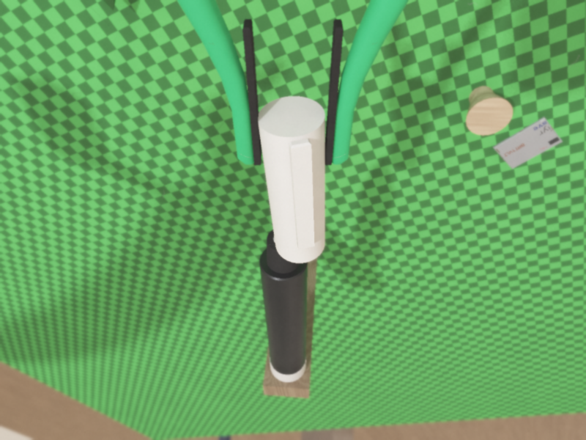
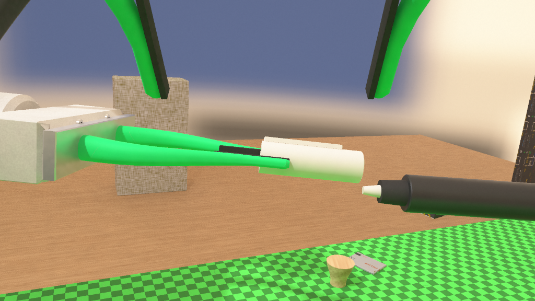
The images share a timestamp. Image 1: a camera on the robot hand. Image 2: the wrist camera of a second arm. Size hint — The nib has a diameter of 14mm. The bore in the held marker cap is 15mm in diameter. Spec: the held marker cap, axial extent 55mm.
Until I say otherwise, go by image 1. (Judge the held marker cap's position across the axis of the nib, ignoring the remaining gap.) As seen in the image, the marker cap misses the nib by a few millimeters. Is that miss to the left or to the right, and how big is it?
To the right, 6.7 mm
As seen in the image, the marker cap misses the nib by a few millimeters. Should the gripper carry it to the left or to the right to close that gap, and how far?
To the left, 6.7 mm
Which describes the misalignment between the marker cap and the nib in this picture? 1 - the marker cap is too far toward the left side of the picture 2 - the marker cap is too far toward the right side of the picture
2
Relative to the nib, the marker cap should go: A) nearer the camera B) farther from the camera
B
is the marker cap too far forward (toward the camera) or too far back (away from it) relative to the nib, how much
too far forward, 11.3 mm
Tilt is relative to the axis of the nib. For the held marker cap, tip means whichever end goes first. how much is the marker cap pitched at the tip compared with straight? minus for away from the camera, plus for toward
-3°
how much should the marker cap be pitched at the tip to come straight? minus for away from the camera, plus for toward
+3°
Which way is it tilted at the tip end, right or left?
right
